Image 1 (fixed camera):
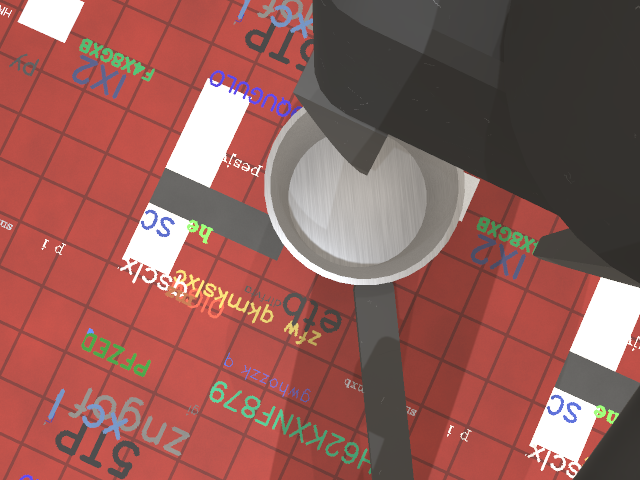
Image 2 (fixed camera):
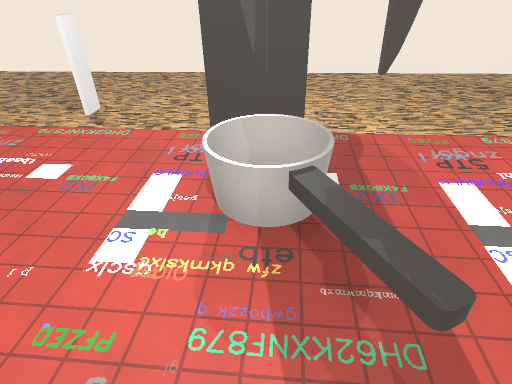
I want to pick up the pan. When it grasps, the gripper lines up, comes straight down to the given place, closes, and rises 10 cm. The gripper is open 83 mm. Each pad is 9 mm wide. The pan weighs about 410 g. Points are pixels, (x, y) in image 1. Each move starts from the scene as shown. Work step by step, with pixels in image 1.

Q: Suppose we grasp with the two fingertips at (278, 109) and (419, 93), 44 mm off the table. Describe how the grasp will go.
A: Way in: clear.
The fingers overlap it by 15 mm from their tips.
They meet a corner or a slope.
That's too steep for friction to hold.
Answer: It slips out as the fingers close.

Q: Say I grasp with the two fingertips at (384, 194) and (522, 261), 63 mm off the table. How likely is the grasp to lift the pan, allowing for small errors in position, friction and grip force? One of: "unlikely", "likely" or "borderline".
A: Way in: clear.
Between the pads: nothing. They close 4 mm short of it.
Answer: unlikely

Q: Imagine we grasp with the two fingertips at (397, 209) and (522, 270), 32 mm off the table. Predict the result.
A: Way in: clear.
The fingers overlap it by 27 mm from their tips.
Width at the pads: 7 mm
Once gripped, the pads press on it about 5° from head-on.
Weight: about 410 g
Center of mass: (361, 210), 48 mm horizontally from the middle of where it's gripped
The pads can hold that.
Answer: It's held firmly, and lifts cleanly.

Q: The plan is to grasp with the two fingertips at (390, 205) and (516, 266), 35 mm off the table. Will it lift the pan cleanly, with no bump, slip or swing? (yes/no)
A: Way in: clear.
The fingers overlap it by 24 mm from their tips.
Width at the pads: 6 mm
Once gripped, the pads press on it about 5° from head-on.
Weight: about 410 g
Center of mass: (361, 210), 48 mm horizontally from the middle of where it's gripped
The pads can hold that.
Answer: yes

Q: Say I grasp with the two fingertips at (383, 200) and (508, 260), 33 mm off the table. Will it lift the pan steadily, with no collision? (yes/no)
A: Way in: clear.
The fingers overlap it by 26 mm from their tips.
Width at the pads: 7 mm
Once gripped, the pads press on it about 5° from head-on.
Weight: about 410 g
Center of mass: (361, 210), 48 mm horizontally from the middle of where it's gripped
The pads can hold that.
Answer: yes
